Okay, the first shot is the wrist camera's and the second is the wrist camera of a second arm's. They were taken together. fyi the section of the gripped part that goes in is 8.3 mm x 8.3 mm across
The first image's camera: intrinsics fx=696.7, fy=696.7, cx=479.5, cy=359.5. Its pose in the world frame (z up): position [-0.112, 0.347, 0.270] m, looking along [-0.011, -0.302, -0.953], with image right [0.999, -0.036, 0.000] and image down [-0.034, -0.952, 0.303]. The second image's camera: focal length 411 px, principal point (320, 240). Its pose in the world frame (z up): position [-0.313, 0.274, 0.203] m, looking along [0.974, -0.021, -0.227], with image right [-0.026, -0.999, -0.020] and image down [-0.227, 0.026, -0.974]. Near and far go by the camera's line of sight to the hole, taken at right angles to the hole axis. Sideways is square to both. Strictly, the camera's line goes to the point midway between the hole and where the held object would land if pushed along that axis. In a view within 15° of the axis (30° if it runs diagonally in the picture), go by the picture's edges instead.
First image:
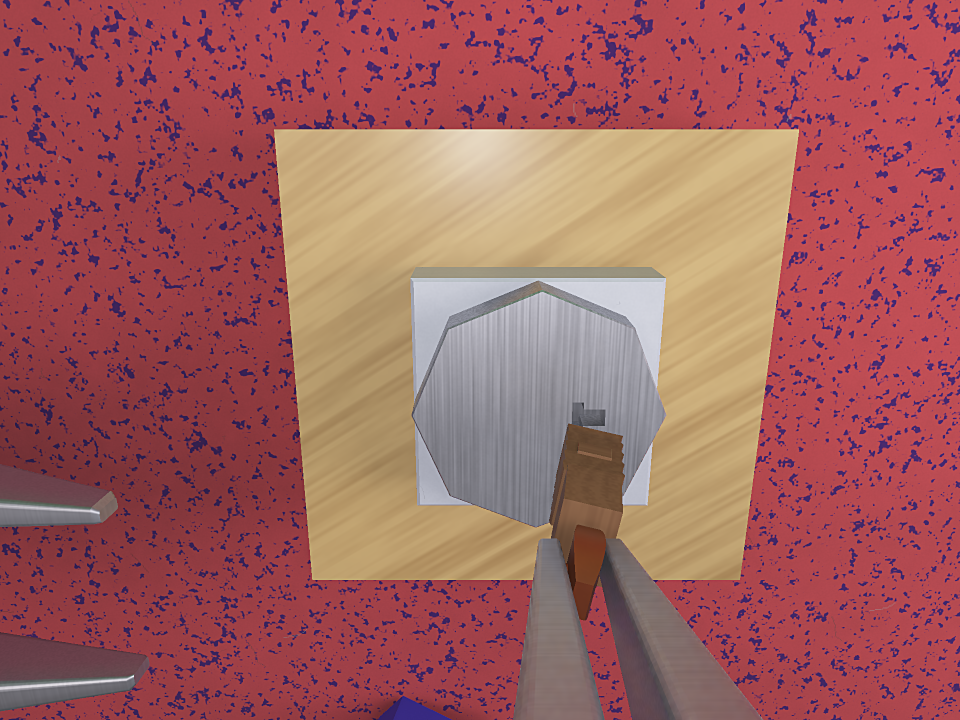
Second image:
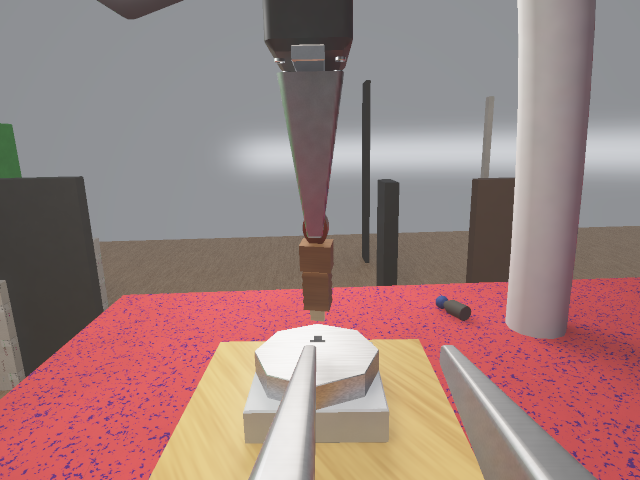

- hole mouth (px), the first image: (588, 417)
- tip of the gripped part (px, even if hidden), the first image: (589, 442)
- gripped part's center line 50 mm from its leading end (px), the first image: (583, 547)
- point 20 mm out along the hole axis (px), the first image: (600, 447)
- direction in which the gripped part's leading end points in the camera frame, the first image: [0.17, -0.30, 0.94]
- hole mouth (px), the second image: (317, 338)
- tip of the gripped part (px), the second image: (318, 317)
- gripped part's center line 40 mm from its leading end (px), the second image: (316, 256)
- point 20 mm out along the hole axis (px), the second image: (317, 308)
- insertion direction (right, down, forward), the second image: [0.02, 0.97, 0.23]
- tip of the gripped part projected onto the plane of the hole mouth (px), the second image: (319, 340)
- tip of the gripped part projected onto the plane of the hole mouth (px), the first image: (581, 420)

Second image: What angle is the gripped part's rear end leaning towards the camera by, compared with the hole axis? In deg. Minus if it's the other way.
10

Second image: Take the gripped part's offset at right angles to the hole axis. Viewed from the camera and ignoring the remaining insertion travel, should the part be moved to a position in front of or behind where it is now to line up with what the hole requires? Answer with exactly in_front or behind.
behind

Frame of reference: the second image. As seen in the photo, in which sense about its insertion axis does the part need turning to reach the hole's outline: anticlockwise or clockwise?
anticlockwise

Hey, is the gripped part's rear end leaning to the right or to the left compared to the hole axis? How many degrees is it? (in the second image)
0°

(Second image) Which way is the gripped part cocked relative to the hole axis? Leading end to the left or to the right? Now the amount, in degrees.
0°
